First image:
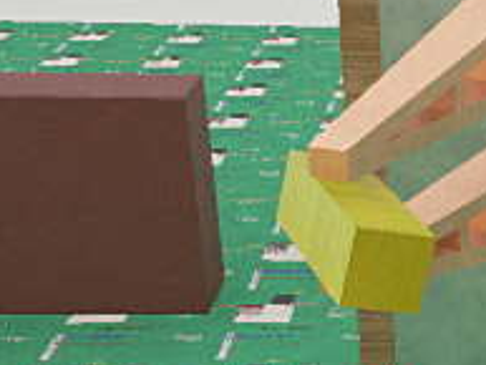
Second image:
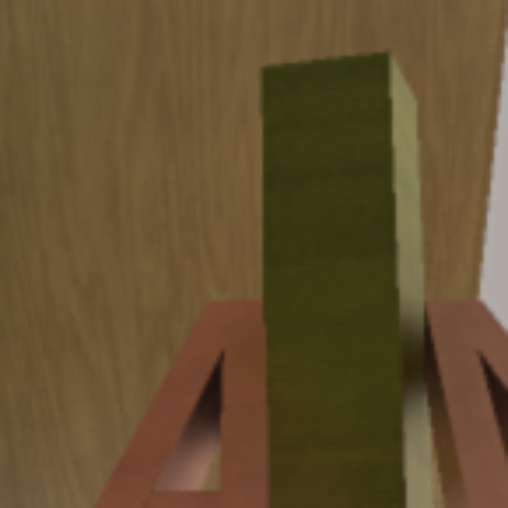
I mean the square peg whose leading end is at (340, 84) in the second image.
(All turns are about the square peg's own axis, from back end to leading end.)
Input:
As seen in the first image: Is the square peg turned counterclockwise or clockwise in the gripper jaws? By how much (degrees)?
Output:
clockwise, 16°
